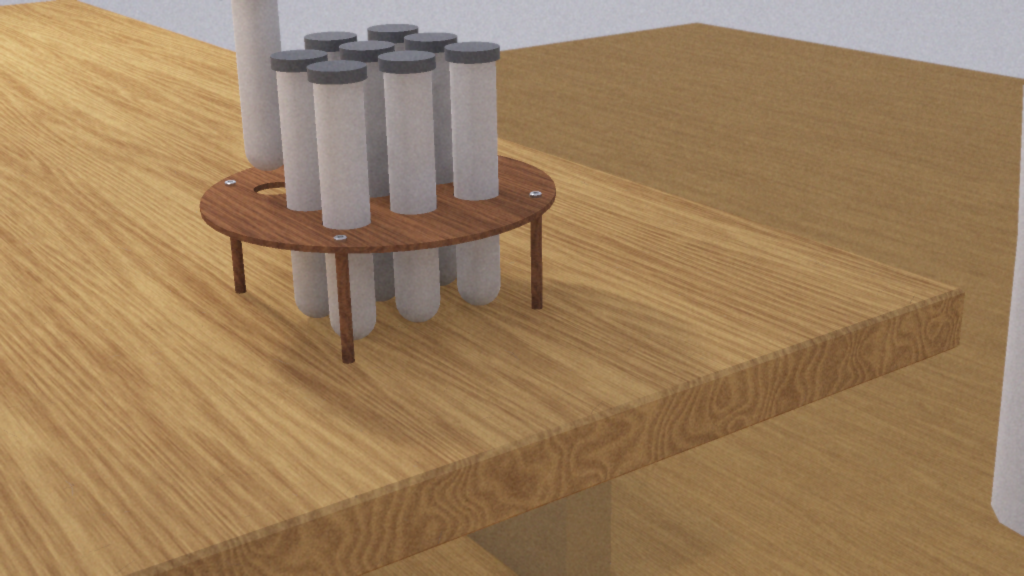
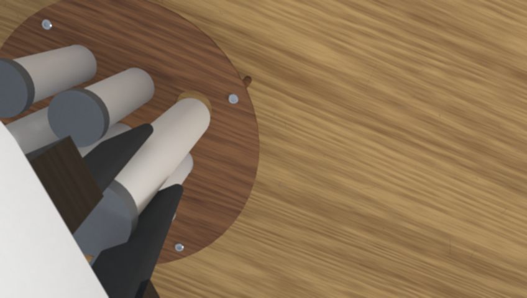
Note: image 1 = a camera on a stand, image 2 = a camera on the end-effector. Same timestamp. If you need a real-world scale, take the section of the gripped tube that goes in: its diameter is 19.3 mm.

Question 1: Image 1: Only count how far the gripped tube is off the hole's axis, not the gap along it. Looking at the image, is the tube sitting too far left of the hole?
Yes
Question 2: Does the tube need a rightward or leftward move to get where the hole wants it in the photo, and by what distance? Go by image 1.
Rightward, 3 mm
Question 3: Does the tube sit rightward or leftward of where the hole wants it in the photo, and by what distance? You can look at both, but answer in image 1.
Leftward, 3 mm
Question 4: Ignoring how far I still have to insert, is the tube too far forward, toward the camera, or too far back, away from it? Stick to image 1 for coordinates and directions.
It's too far back.
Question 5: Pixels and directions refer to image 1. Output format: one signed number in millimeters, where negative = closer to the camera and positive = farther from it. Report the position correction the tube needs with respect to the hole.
-2
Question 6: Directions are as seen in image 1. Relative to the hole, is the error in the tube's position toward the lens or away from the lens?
Away from the lens
